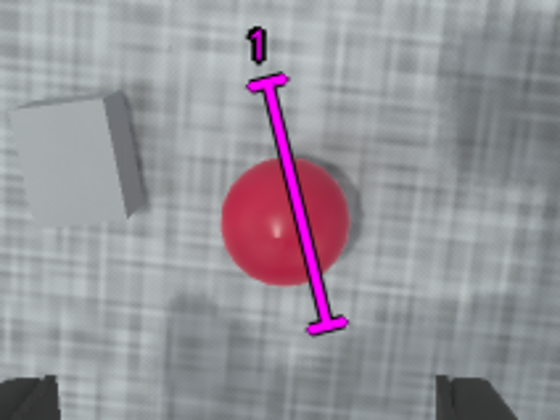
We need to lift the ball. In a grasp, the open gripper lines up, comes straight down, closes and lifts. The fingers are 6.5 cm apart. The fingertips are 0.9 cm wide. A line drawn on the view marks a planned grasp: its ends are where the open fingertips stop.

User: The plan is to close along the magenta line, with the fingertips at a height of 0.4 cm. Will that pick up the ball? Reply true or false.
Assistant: true
